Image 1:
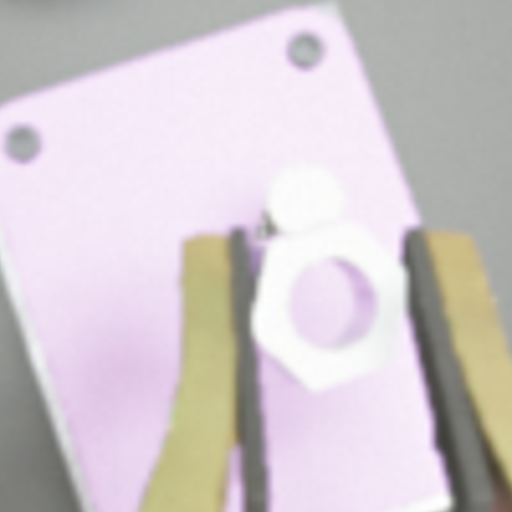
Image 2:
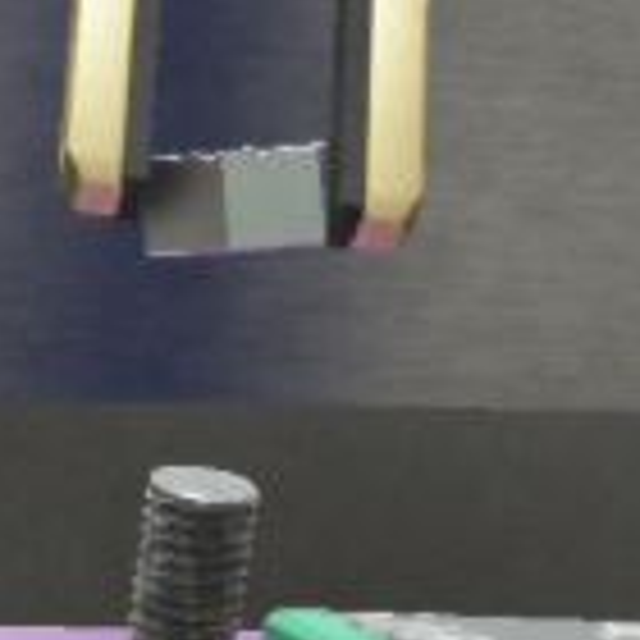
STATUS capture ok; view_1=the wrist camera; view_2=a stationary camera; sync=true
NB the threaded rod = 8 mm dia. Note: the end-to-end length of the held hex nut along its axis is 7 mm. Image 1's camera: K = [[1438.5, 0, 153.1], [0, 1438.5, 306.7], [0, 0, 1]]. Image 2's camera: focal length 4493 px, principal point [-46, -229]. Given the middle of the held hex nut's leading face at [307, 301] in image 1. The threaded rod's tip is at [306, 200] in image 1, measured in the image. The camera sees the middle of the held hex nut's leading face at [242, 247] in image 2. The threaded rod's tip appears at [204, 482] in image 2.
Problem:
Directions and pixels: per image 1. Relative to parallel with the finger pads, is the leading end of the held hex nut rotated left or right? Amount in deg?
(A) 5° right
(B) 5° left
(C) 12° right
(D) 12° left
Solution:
D

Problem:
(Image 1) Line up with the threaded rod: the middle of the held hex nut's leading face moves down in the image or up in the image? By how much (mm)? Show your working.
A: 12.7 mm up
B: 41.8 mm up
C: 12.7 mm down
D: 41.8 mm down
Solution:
Leading end at [307, 301], threaded rod at [306, 200]
Gap along the axis ≈ 13.9 mm
Pushed straight on, it lands at [292, 324]
Its miss has a component of 124.5 px down in the image
Scale that way ≈ 9.77 px/mm
Offset = 124.5 / 9.77 = 12.7 mm
So: A

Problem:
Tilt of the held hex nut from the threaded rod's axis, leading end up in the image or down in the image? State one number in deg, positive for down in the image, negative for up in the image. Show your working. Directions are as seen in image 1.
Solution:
Leading end at [307, 301]
10 mm back along its center line: [345, 306]
If it were straight, that would be at [320, 282]
The difference has a component of 23.0 px down in the image
At about 11.81 px/mm, that's 23.0 / 11.81 = 1.9 mm
Its rear end leans asin(1.9 / 10) = 11° that way, so its leading end points up in the image
So: -11

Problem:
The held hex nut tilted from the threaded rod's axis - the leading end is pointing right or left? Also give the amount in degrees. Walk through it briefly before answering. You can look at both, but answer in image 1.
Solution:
Leading end at [307, 301]
10 mm back along its center line: [345, 306]
If it were straight, that would be at [320, 282]
The difference has a component of 25.3 px right
At about 11.98 px/mm, that's 25.3 / 11.98 = 2.1 mm
Its rear end leans asin(2.1 / 10) = 12° that way, so its leading end points left
So: Left, 12°
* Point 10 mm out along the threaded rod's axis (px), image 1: [317, 175]
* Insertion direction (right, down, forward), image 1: [0.00, 0.16, 0.99]
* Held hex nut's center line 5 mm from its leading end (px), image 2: [236, 177]
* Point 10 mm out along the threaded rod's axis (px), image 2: [225, 342]
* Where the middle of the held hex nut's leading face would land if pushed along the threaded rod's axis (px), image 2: [214, 434]

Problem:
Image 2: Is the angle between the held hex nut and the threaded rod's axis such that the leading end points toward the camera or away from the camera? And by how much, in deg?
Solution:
Toward, 10°
